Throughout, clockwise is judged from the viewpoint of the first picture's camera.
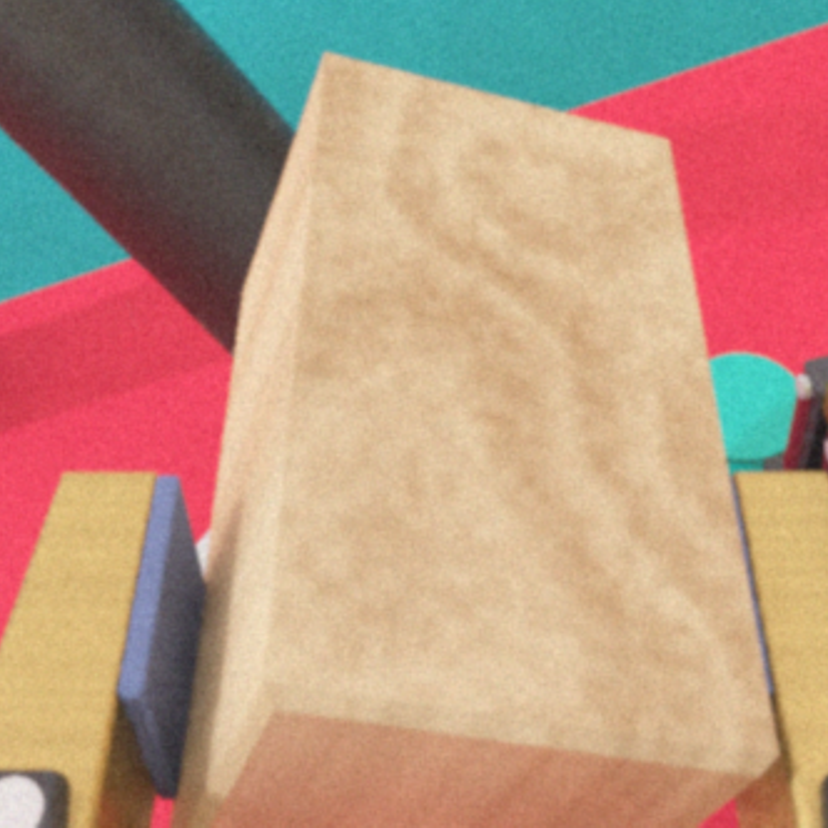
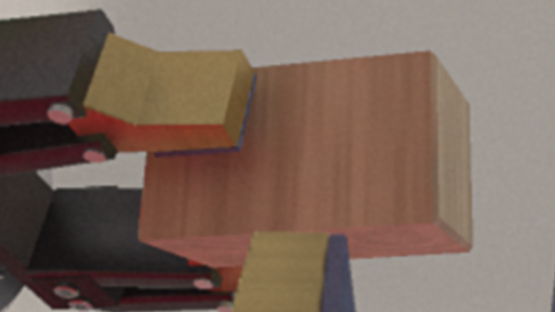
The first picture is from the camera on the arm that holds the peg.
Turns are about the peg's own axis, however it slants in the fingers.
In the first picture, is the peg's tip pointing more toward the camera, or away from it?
Away
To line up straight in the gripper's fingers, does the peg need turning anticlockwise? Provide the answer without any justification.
Yes
